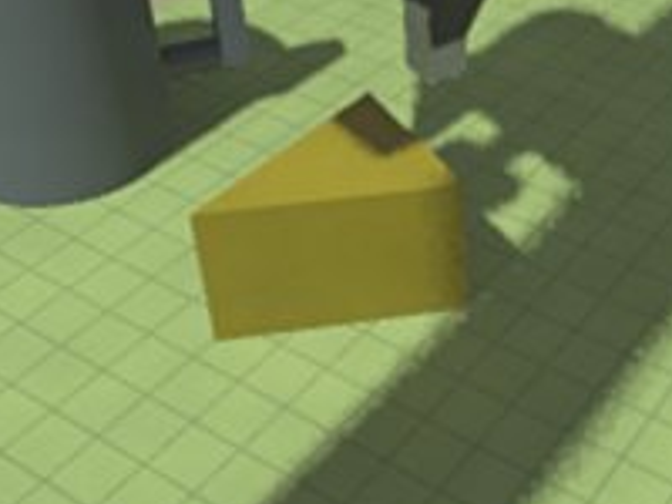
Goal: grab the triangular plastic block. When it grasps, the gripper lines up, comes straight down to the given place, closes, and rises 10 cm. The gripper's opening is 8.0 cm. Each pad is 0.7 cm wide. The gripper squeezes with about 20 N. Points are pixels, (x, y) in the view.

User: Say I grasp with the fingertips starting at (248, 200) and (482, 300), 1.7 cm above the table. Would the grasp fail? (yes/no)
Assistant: no
